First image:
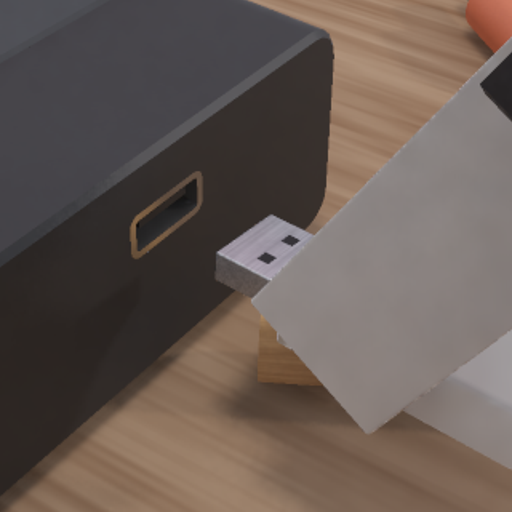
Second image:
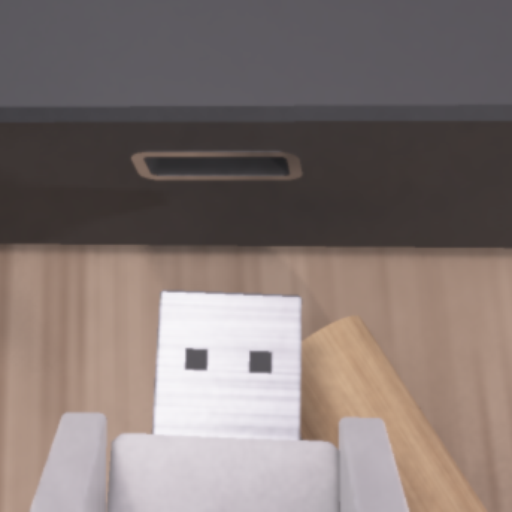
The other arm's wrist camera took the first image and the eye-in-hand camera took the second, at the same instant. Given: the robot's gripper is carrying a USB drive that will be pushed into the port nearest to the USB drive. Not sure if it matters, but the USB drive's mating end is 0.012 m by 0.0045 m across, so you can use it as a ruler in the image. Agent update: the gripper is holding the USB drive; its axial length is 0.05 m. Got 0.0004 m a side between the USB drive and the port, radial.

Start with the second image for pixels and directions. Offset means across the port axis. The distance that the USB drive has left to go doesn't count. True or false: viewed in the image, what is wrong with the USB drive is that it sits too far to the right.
True
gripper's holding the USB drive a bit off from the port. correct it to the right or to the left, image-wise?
to the left
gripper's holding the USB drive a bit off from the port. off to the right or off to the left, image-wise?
to the right
